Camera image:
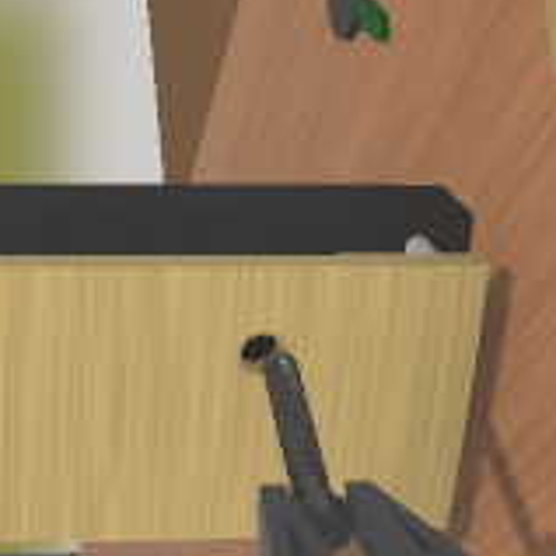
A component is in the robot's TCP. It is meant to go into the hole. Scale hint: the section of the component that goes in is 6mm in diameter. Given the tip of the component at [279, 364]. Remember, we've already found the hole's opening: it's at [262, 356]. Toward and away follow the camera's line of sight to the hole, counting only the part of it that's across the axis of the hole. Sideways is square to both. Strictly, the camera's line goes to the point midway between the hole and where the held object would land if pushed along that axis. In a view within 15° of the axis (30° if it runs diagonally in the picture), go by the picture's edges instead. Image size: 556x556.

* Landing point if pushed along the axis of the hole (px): [264, 334]

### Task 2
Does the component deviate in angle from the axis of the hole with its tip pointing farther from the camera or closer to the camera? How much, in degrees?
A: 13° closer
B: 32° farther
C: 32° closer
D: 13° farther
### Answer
A

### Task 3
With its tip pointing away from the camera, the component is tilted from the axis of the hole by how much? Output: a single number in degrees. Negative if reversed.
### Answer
-13
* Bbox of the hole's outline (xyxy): [241, 336, 284, 376]

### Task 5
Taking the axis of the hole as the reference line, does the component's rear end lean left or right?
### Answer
Left

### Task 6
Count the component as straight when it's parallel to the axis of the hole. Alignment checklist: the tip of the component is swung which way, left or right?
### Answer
right
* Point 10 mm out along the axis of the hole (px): [275, 382]

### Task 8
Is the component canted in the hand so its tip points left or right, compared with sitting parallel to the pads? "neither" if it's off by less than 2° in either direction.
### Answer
neither
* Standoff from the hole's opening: 12 mm
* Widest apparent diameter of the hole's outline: 44 px
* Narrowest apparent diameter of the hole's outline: 38 px

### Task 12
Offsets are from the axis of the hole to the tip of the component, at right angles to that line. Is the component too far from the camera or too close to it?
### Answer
Too close to the camera, by 4 mm.

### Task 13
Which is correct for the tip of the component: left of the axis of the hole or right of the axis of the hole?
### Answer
Right
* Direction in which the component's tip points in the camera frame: [0.02, -0.54, 0.84]
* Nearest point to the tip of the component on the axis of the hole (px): [277, 387]
